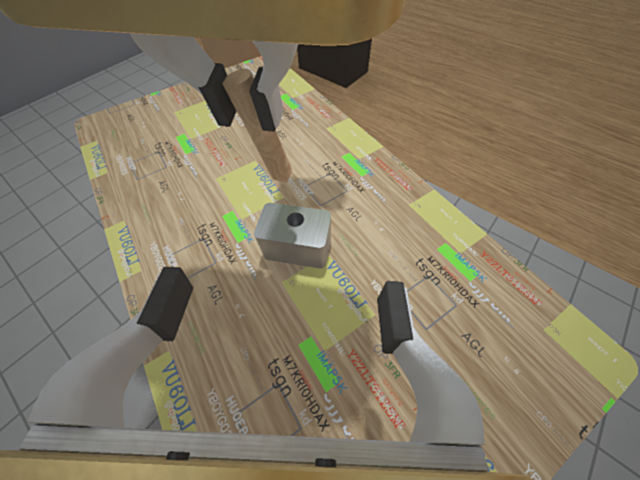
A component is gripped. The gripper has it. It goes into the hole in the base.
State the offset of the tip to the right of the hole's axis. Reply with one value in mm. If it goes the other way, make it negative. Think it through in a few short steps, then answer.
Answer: Tip at (285, 181), hole at (295, 219)
Gap along the axis ≈ 53.1 mm
Pushed straight in, it lands at (294, 223)
Its miss has a component of 2.2 px to the left
Scale that way ≈ 1.13 px/mm
Offset = 2.2 / 1.13 = 1.9 mm
So: -1.9
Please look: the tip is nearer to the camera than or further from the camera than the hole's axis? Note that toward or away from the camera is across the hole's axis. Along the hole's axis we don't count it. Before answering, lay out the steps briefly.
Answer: Tip at (285, 181), hole at (295, 219)
Gap along the axis ≈ 53.1 mm
Pushed straight in, it lands at (294, 223)
Its miss has a component of 3.7 px nearer to the camera
Scale that way ≈ 0.92 px/mm
Offset = 3.7 / 0.92 = 4.0 mm
So: Nearer
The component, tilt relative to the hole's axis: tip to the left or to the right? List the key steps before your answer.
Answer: Tip at (285, 181)
50 mm back along its center line: (256, 119)
If it were straight, that would be at (273, 118)
The difference has a component of 17.1 px to the left
At about 1.79 px/mm, that's 17.1 / 1.79 = 9.6 mm
Its tail end leans asin(9.6 / 50) = 11° that way, so its tip points to the right
So: Right
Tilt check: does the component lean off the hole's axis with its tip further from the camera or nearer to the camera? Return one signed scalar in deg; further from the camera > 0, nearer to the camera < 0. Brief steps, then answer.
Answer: Tip at (285, 181)
50 mm back along its center line: (256, 119)
If it were straight, that would be at (273, 118)
The difference has a component of 3.4 px further from the camera
At about 1.1 px/mm, that's 3.4 / 1.1 = 3.1 mm
Its tail end leans asin(3.1 / 50) = 4° that way, so its tip points nearer to the camera
So: -4
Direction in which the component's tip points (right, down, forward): [0.23, 0.52, 0.82]
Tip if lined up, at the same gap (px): (287, 177)
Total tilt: 12°
